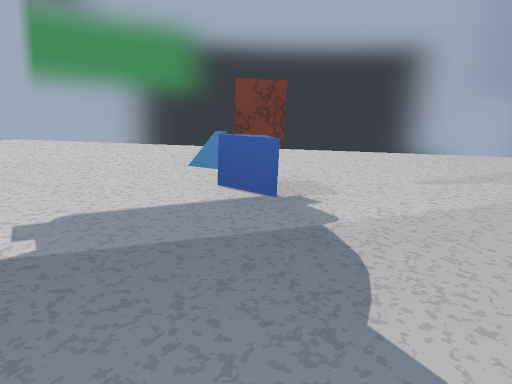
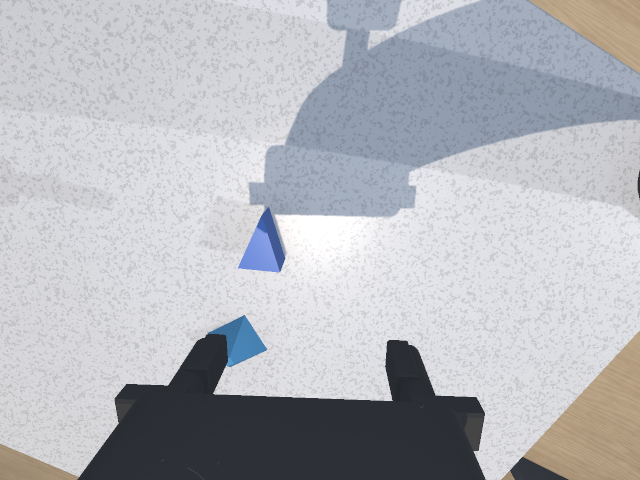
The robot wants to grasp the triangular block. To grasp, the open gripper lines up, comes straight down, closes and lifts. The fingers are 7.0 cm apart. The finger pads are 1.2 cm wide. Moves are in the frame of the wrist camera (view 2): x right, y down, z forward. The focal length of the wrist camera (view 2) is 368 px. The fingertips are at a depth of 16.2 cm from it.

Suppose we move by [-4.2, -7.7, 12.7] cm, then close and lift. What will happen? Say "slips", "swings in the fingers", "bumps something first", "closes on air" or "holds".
holds

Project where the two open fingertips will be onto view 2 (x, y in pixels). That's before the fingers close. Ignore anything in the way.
[214, 203] and [303, 205]
